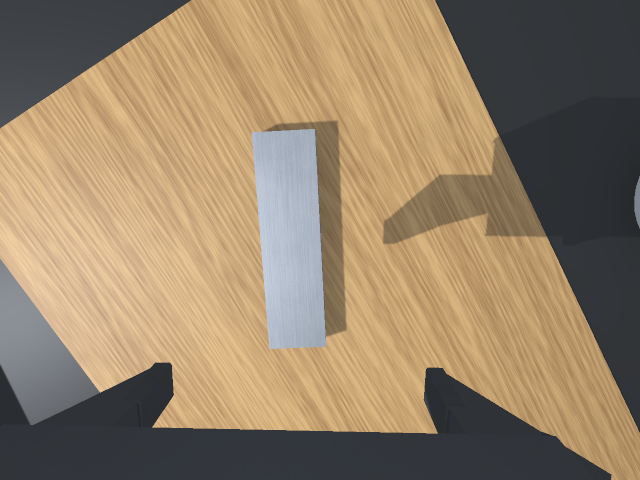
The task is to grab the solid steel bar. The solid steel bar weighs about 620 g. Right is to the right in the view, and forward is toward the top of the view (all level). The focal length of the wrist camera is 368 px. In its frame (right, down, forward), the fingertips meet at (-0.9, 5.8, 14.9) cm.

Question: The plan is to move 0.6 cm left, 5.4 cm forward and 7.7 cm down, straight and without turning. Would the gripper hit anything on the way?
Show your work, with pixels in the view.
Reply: Path of the gripper's tip: (298, 381) to (296, 223)
Height above the table: 10.8 cm to 3.0 cm
Nothing is in the way.
Answer: No.
